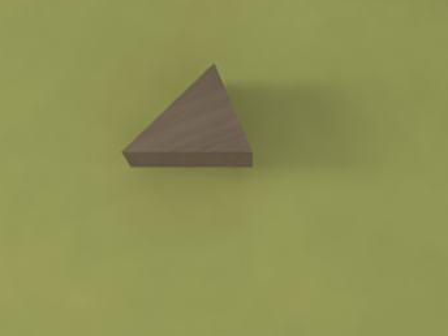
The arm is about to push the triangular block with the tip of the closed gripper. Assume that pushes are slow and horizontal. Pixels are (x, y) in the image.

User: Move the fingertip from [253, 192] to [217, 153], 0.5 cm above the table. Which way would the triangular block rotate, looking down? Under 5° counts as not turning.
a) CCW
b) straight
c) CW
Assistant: a
